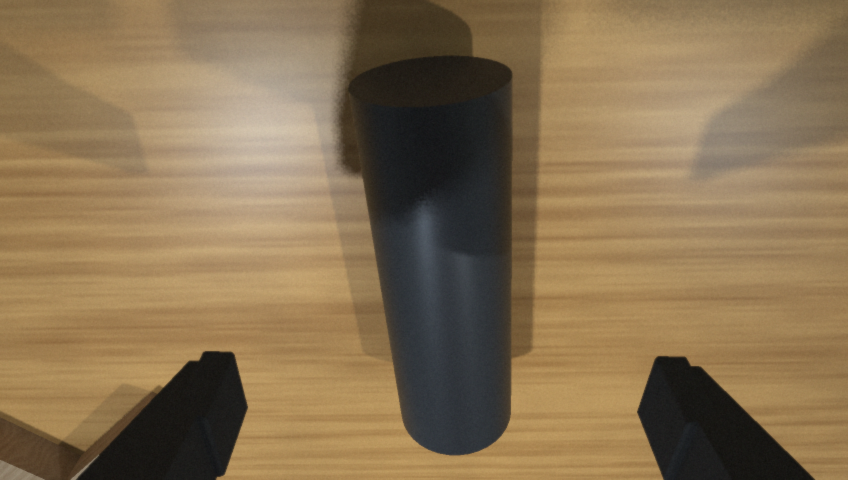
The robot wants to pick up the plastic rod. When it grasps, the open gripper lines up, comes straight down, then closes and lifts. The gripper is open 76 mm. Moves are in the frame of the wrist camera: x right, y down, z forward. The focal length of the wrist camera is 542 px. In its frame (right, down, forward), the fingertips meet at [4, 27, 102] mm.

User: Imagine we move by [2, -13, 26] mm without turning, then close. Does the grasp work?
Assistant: No

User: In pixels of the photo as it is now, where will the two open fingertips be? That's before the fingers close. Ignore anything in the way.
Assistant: [285, 298] and [606, 302]
